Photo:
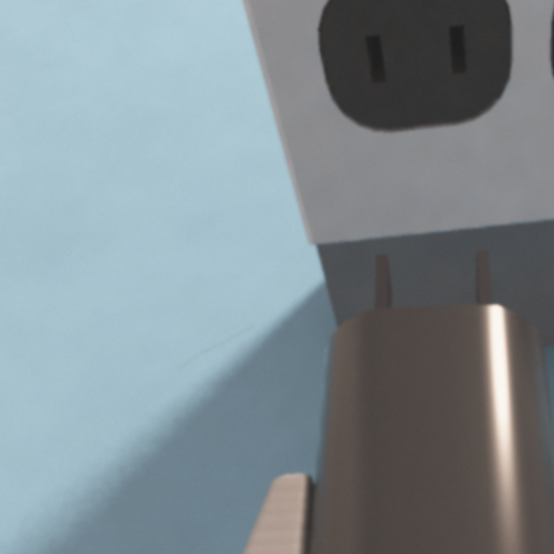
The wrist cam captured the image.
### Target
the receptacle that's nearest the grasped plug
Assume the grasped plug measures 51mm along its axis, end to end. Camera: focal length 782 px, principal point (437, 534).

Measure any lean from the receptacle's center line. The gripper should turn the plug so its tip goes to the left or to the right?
So the tip goes to the left.

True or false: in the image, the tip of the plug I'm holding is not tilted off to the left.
True

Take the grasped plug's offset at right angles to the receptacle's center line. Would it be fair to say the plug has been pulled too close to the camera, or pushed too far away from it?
pushed
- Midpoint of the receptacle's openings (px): (416, 55)
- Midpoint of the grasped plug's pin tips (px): (432, 270)
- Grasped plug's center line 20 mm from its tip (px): (435, 386)
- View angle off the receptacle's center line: 27°
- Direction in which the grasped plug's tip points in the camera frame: [-0.02, -0.85, 0.52]
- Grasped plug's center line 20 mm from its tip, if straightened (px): (440, 385)
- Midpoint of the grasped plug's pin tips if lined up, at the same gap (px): (429, 239)
